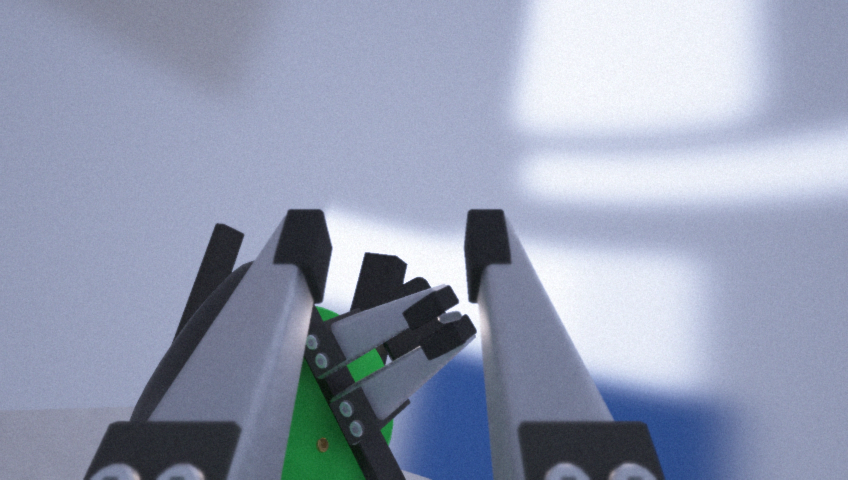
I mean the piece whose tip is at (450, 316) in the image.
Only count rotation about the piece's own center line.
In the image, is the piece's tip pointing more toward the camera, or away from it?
Toward
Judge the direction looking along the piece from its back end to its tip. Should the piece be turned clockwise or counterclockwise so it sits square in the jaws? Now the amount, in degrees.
Clockwise, 15°
